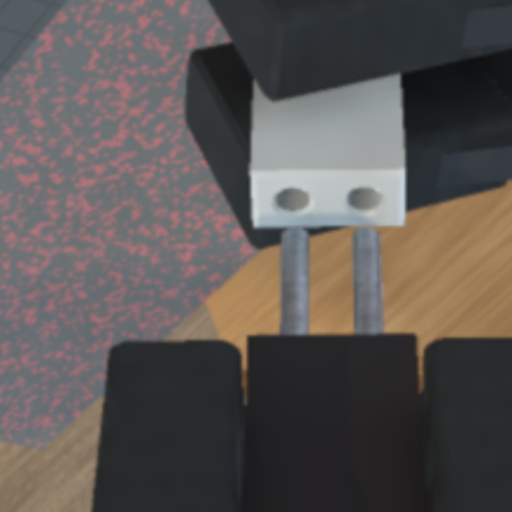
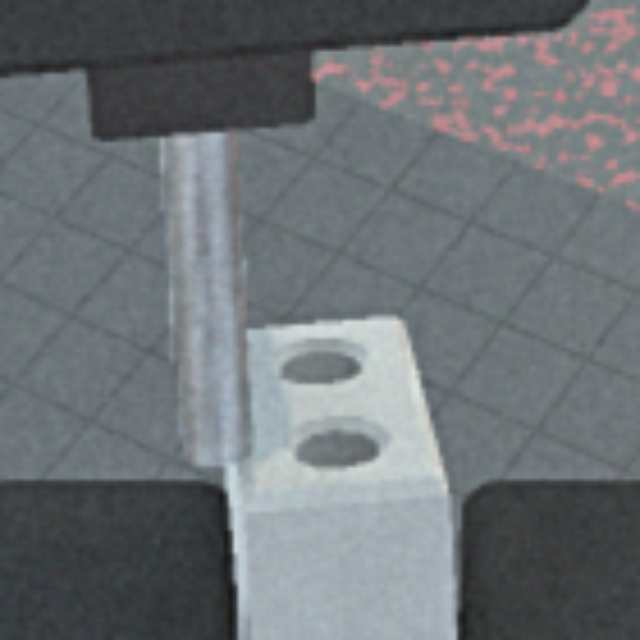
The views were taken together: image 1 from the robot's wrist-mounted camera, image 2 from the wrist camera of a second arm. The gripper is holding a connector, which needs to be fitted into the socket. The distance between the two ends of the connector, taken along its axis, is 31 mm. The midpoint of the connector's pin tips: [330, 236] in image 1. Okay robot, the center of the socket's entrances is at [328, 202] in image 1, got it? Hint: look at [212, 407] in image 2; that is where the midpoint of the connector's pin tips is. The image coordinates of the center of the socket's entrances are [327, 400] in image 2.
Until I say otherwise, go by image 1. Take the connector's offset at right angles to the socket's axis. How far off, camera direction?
3 mm too far from the camera.
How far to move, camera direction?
3 mm toward the camera.
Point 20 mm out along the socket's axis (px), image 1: [330, 445]
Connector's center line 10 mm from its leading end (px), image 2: [193, 86]
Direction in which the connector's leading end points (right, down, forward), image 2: [0.05, 0.98, 0.21]
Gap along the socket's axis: 0 mm
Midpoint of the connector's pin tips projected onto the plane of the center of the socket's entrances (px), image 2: [212, 412]
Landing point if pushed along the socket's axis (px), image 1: [330, 234]
